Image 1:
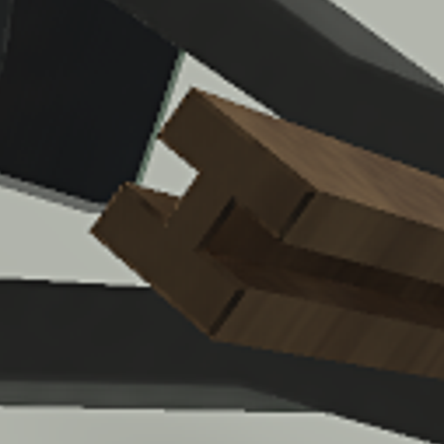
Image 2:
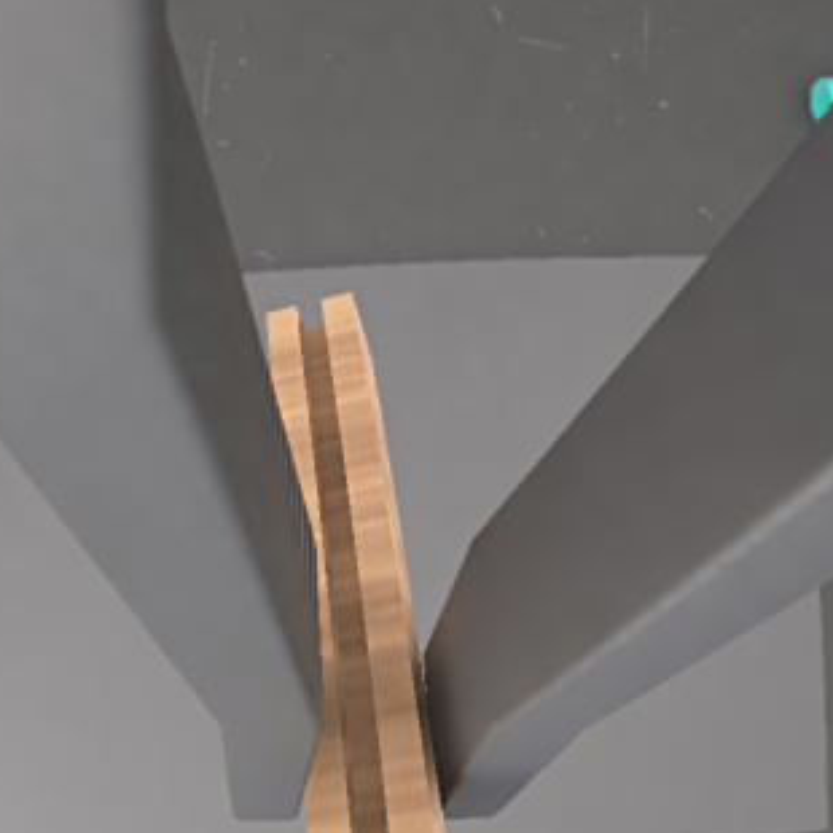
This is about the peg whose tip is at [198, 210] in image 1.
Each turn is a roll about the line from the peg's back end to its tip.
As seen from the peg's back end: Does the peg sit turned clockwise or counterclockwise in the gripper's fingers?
Counterclockwise

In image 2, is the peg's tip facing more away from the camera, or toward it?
Away

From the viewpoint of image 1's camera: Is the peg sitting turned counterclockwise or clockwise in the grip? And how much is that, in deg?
Clockwise, 19°
